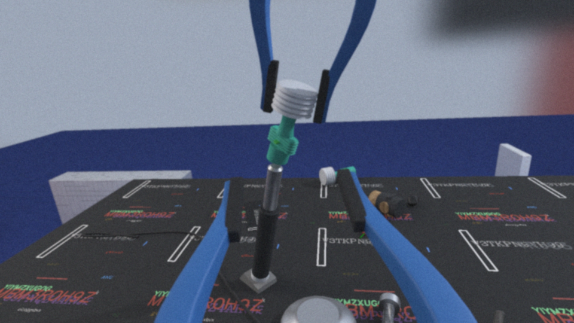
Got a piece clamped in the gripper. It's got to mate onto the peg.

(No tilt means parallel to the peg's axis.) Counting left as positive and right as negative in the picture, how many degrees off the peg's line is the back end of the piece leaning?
-7°

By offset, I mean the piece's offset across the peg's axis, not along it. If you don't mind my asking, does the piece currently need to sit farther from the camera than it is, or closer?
closer

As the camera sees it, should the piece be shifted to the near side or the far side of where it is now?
the near side
